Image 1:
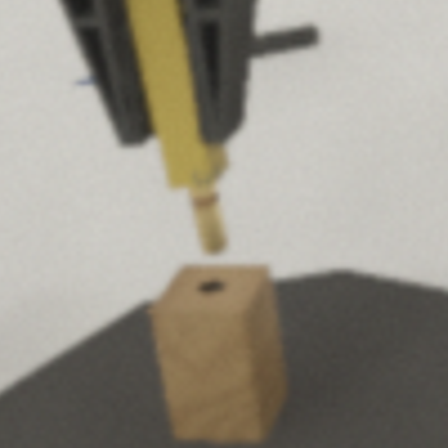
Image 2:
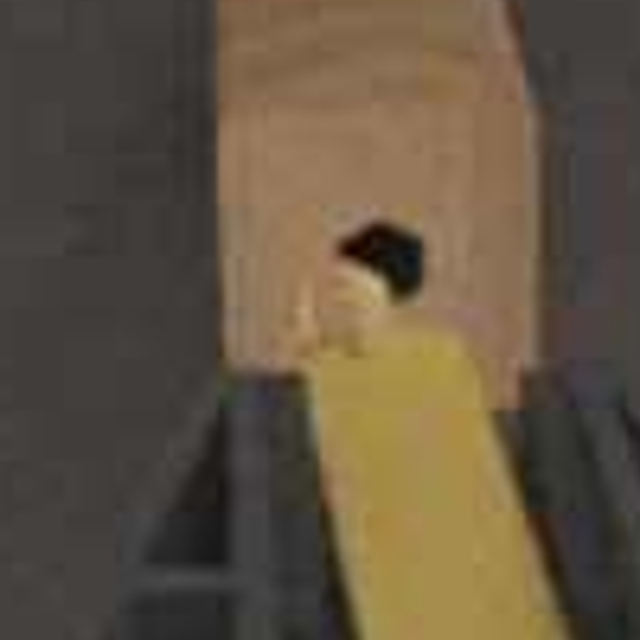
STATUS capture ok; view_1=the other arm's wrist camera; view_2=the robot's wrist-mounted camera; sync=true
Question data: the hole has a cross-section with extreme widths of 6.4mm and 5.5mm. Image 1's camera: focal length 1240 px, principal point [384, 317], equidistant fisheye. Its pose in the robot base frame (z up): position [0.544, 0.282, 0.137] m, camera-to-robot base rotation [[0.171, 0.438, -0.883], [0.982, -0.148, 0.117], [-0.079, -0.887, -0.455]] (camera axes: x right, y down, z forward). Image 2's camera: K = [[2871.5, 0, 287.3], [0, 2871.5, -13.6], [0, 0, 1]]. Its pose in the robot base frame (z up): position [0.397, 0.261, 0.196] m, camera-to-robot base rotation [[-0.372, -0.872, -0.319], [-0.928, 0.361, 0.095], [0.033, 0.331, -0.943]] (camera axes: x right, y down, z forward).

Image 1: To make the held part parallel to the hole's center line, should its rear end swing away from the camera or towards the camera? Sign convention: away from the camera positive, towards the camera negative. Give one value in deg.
-1

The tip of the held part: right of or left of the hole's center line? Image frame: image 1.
right

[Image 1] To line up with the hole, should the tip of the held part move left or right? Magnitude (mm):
1.9 mm left

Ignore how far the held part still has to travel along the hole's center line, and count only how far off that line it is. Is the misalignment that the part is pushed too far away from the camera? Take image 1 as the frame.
No

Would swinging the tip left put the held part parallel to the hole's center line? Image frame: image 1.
yes

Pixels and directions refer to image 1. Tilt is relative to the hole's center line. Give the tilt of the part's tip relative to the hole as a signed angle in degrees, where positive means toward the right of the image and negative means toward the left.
+4°
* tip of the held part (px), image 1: [215, 250]
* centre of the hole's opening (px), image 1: [211, 287]
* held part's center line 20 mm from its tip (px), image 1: [194, 152]
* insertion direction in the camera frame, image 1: [0.08, 0.89, 0.46]
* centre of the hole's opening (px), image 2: [380, 265]
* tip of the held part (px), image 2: [342, 300]
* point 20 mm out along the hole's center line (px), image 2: [403, 420]
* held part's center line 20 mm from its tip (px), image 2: [387, 465]
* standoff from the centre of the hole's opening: 8.6 mm
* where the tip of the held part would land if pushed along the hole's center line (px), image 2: [335, 239]
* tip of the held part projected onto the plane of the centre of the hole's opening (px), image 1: [222, 291]

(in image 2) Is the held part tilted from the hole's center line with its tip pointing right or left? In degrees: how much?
4° left

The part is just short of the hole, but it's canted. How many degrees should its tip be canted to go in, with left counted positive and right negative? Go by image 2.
-4°
